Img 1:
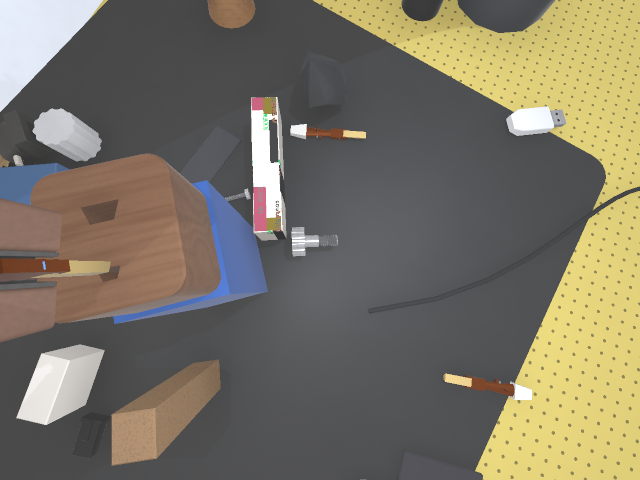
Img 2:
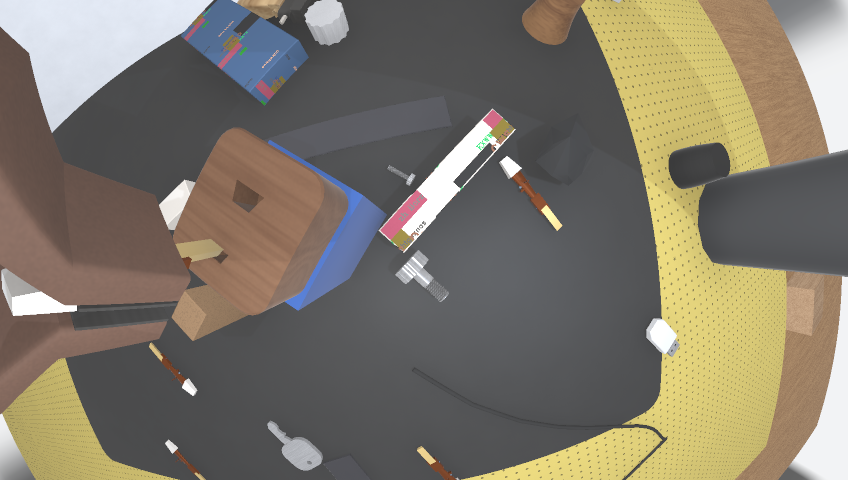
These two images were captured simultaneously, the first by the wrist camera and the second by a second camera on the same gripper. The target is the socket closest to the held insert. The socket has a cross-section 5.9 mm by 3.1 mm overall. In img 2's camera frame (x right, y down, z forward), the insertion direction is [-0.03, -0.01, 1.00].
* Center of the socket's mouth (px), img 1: (108, 274)
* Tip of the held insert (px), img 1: (101, 268)
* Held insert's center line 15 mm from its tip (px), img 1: (45, 269)
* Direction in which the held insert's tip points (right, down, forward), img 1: [-0.05, 0.09, 0.99]
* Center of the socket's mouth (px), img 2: (217, 254)
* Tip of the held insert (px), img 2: (215, 248)
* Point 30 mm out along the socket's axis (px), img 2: (133, 262)
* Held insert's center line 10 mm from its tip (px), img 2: (191, 252)
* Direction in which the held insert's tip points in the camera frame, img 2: [0.02, -0.08, 1.00]
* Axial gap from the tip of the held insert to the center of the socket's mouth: 0.0012 m
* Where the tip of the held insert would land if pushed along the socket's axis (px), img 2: (218, 248)
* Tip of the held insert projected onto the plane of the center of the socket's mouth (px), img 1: (105, 268)
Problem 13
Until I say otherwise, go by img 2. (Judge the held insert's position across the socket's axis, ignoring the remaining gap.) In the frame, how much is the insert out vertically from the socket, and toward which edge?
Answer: 1.7 mm, toward the top edge
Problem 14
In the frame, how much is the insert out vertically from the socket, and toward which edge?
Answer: 1.7 mm, toward the top edge
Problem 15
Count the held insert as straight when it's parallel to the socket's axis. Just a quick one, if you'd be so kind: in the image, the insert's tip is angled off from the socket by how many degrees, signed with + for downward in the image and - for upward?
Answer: -4°
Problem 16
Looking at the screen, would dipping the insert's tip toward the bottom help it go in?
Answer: Yes
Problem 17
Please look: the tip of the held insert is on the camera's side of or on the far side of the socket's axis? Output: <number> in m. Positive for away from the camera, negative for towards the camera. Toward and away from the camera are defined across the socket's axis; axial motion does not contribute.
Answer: -0.0003
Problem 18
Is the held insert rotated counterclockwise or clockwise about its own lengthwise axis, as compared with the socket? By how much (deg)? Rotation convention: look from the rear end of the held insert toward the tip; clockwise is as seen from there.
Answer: 1° clockwise
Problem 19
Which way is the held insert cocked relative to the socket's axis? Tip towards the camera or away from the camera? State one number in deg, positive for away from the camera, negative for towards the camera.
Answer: -3
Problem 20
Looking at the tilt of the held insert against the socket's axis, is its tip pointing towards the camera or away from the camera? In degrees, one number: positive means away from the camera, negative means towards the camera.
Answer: -3
